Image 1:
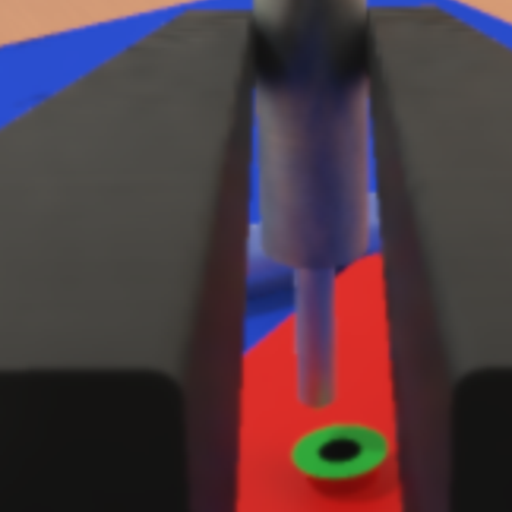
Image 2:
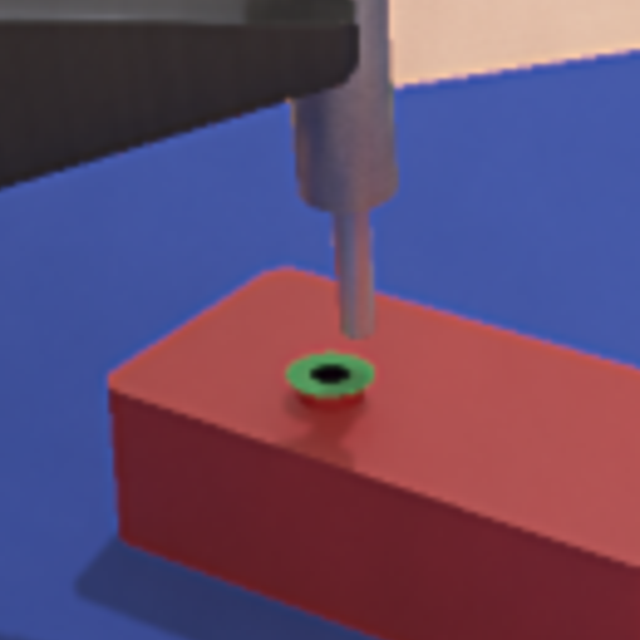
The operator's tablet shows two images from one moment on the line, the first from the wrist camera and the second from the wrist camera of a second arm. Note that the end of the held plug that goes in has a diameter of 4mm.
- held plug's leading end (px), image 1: (317, 400)
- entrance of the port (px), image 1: (339, 450)
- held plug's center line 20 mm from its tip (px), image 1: (313, 225)
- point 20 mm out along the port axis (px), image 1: (315, 270)
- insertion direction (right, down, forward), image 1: [0.14, 0.94, 0.30]
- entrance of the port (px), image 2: (330, 374)
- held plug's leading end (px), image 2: (359, 333)
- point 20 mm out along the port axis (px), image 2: (328, 203)
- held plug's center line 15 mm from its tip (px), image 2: (350, 212)
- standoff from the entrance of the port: 4.1 mm
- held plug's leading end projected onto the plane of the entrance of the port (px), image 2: (359, 366)
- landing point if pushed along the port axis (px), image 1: (322, 436)
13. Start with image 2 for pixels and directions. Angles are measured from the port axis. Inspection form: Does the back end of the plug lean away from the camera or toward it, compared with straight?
The back end leans 6.1° toward the camera.
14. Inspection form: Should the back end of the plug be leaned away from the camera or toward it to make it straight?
The back end should be leaned 6.1° away from the camera.
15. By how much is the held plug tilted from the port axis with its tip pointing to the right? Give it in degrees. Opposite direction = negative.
+3.6
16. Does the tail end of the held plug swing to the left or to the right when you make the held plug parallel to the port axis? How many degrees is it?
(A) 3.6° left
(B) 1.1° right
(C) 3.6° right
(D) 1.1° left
C
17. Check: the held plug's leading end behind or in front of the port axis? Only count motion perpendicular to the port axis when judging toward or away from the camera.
behind
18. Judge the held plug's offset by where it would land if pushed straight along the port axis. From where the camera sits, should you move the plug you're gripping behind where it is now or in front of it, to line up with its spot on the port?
In front
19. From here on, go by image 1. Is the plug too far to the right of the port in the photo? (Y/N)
N
